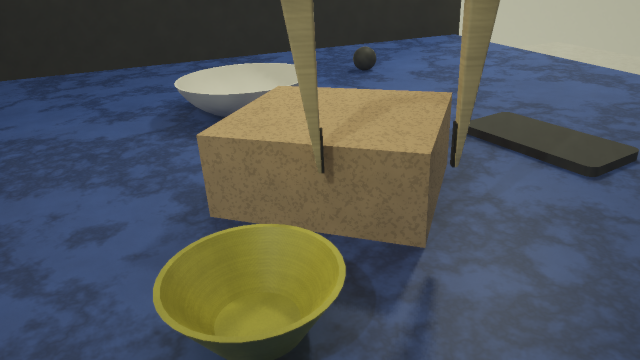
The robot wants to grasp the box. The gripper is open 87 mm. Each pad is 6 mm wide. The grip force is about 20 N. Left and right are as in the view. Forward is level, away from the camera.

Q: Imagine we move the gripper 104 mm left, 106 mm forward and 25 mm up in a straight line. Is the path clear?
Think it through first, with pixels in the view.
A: Path of the gripper's tip: [387, 169] to [253, 99]
Height above the table: 56 mm to 81 mm
After 13 mm, a finger hits the box at [435, 138].
Answer: No.
